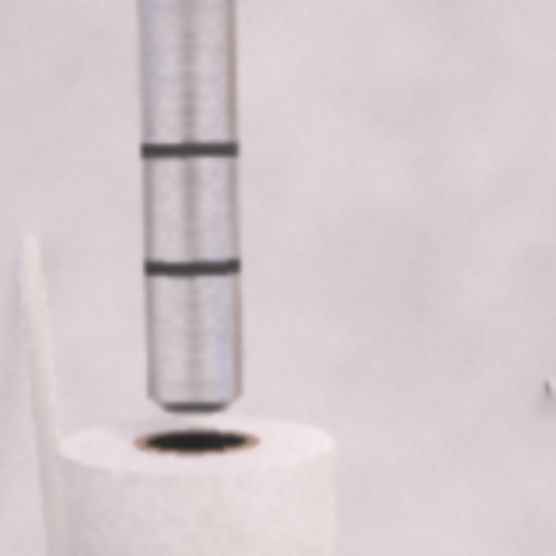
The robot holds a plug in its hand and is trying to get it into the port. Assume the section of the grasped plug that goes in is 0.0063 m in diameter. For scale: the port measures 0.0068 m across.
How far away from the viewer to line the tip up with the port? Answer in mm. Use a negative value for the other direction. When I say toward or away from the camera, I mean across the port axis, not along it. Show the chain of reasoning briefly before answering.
Tip at [195, 408], port at [196, 442]
Gap along the axis ≈ 2.3 mm
Pushed straight in, it lands at [196, 442]
Its miss has a component of 0.0 px away from the viewer
Scale that way ≈ 3.08 px/mm
Offset = 0.0 / 3.08 = 0.0 mm
Final answer: 0.0
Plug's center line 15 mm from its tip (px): [190, 180]
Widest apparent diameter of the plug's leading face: 67 px
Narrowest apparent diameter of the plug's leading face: 12 px
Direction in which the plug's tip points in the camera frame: [0.02, 0.95, 0.31]
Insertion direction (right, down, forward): [0.02, 0.95, 0.31]
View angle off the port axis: 78 degrees
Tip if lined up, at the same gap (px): [195, 408]
